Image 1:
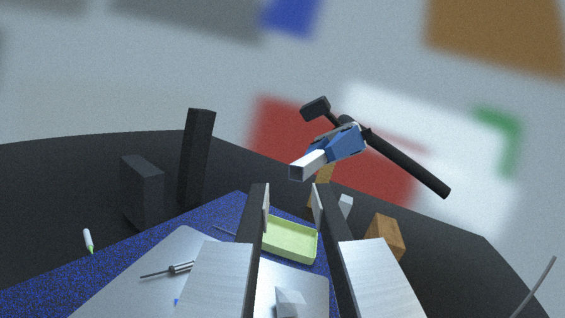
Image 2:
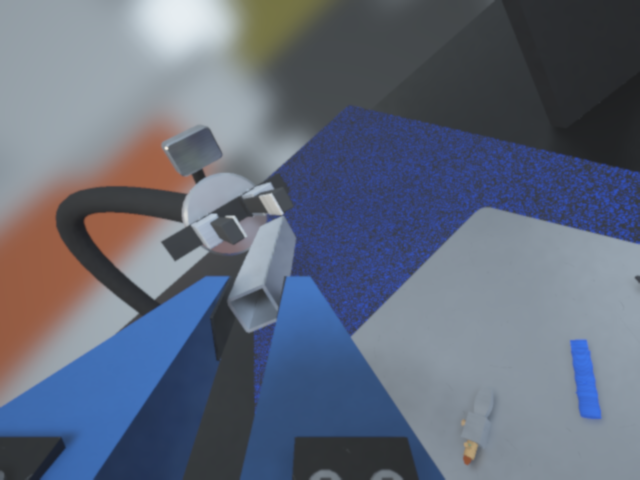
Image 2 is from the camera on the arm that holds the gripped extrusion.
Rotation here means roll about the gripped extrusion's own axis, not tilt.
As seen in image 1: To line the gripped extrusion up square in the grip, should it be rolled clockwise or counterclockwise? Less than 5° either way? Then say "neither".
Counterclockwise
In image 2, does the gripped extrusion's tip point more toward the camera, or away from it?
Away
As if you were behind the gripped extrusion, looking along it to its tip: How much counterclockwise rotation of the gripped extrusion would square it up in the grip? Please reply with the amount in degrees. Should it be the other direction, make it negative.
-26
